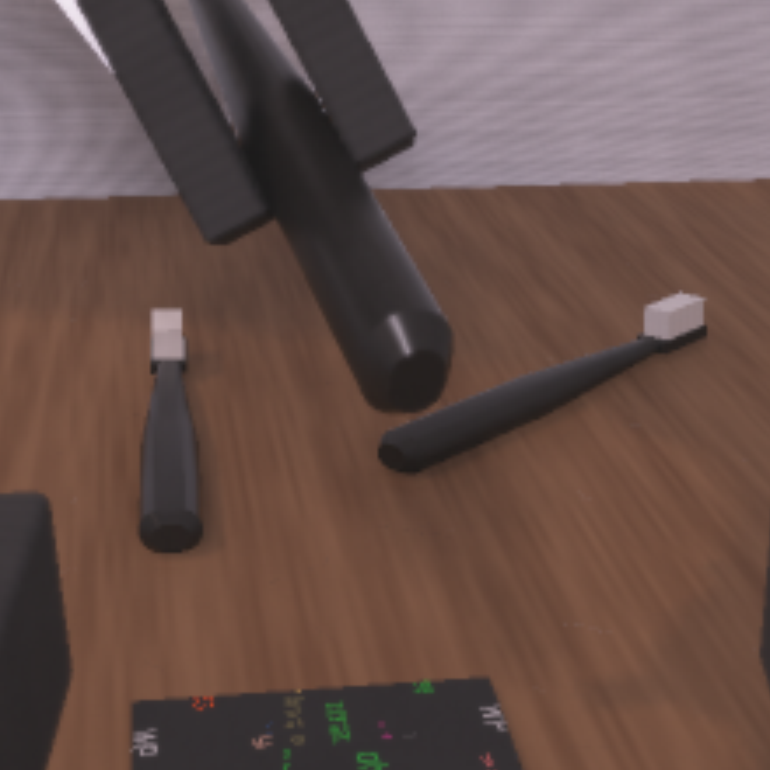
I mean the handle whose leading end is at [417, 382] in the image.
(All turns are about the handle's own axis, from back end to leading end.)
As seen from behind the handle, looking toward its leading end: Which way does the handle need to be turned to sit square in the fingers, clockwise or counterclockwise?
Clockwise
